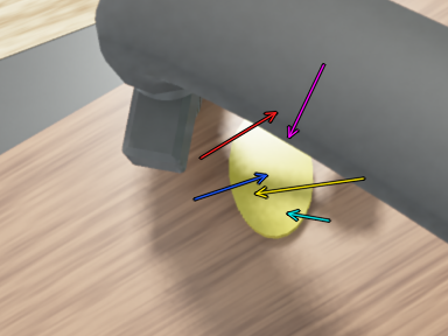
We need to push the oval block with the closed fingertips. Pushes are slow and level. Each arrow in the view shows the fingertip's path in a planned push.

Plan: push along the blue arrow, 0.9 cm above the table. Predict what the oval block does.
It slides along with almost no turn.
